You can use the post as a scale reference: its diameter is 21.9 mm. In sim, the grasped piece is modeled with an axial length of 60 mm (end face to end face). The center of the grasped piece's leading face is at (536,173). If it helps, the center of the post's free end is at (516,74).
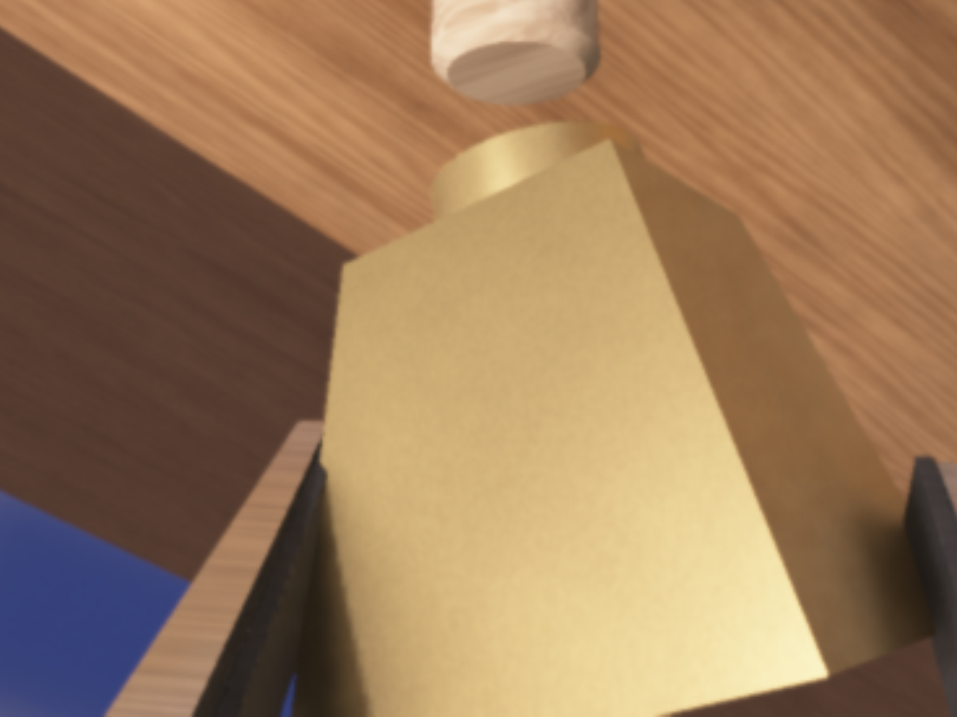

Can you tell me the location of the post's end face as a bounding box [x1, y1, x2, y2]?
[446, 41, 585, 105]
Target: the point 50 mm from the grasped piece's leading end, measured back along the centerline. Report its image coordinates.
(635,591)
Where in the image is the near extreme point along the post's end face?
(515,40)
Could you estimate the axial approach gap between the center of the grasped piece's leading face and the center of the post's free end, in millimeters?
10.8 mm
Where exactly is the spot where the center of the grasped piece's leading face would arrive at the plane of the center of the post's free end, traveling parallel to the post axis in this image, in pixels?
(535,99)
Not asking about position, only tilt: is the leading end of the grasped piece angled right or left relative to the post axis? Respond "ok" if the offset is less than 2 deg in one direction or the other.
Left
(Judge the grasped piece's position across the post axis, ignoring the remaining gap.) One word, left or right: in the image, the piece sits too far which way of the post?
right
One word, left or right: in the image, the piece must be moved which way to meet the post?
left
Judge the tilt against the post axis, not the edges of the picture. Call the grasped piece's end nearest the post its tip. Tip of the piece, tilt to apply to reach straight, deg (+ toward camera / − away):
3°
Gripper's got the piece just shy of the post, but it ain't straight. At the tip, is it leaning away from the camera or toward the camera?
Away
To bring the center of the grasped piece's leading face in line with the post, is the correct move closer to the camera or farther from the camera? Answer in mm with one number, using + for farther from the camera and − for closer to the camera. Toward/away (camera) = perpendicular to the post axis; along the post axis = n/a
-7.2
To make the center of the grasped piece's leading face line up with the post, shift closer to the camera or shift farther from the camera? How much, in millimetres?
Closer, 7.2 mm
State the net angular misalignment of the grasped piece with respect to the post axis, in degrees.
11 deg
